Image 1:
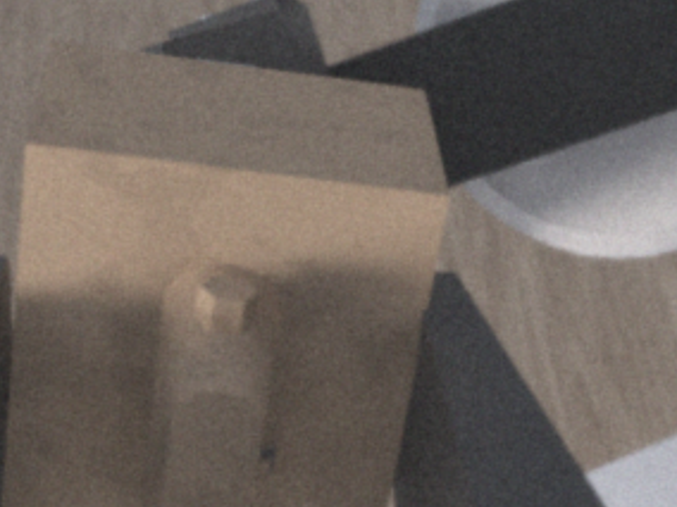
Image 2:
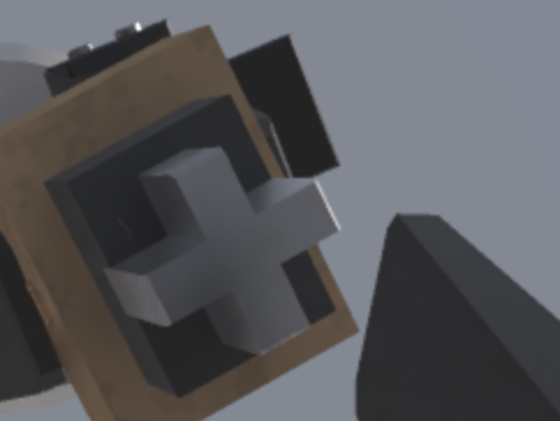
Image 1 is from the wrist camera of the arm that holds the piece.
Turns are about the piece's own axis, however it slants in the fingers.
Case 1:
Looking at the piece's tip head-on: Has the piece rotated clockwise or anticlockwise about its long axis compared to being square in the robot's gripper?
anticlockwise
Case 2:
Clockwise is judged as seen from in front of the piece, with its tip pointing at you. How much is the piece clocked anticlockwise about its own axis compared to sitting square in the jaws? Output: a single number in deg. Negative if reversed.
5
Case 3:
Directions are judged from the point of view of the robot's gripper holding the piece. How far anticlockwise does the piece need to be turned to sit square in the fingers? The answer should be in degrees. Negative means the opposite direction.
5
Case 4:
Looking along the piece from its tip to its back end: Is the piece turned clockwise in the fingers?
no
